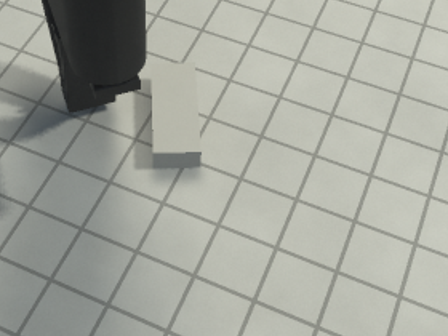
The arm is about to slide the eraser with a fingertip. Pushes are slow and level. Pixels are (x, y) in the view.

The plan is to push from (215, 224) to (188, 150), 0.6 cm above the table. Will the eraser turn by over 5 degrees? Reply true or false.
false
